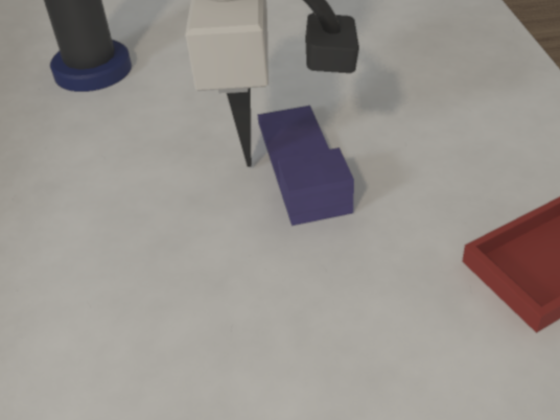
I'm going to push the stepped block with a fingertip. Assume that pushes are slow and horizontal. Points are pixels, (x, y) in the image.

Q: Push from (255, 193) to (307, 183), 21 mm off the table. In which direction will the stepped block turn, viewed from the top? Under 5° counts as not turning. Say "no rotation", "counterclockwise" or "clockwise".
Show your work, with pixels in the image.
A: In the image, it goes mostly right.
The center of mass is at (307, 168). Projected to the push's height, it's at (307, 163).
The push's line passes below the center of mass.
Pushing right, below the center of mass, turns it counterclockwise.
Answer: counterclockwise
